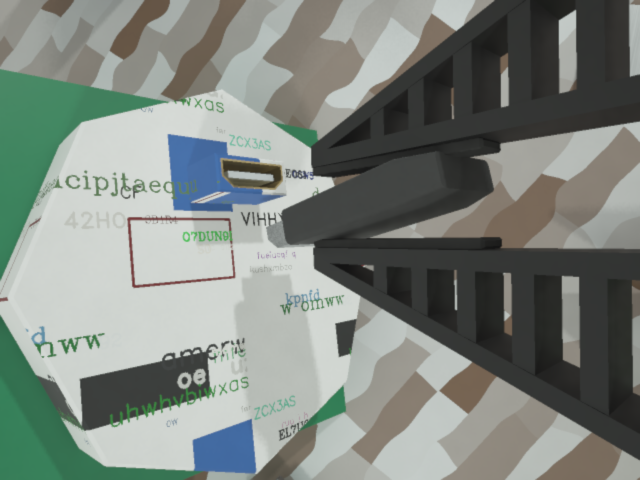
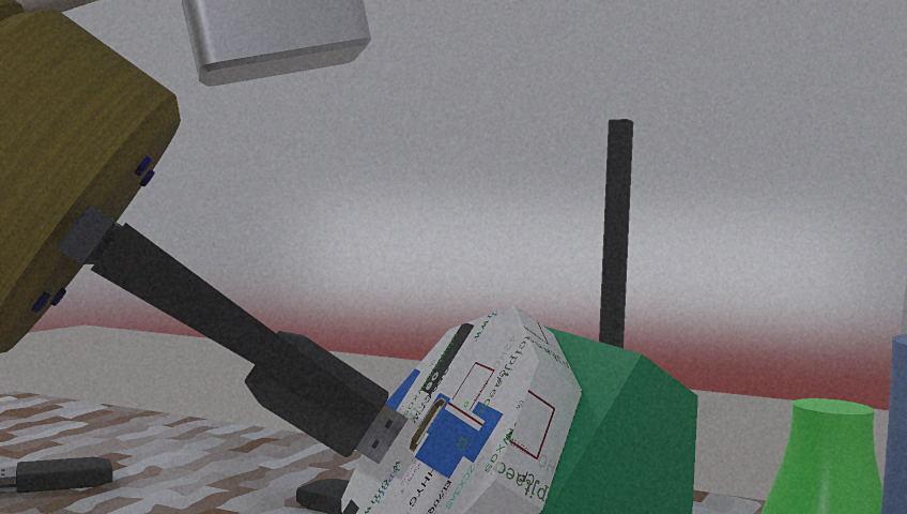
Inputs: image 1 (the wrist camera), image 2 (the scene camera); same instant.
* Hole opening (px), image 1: (253, 175)
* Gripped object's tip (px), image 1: (293, 237)
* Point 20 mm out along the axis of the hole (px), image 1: (319, 149)
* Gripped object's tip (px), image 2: (390, 439)
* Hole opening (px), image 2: (426, 423)
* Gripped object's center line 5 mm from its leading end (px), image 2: (376, 430)
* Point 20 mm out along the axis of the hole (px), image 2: (364, 383)
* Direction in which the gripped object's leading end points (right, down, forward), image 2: [0.71, 0.56, 0.43]
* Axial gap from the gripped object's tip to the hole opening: 0 mm
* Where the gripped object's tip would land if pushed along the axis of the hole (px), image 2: (392, 440)
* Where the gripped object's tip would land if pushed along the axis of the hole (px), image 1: (292, 237)
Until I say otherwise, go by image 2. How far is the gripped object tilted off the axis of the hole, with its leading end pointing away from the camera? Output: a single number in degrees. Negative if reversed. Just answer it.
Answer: 5.8
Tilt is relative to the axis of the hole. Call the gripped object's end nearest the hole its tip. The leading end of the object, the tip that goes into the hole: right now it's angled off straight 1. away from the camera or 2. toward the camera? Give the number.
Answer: 1
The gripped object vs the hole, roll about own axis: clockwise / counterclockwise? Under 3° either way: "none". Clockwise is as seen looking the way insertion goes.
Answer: none
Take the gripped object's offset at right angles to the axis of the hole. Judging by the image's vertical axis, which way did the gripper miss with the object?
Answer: Down
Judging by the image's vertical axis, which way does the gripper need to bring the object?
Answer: Up
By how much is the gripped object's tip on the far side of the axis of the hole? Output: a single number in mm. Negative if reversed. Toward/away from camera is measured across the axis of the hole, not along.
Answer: 13
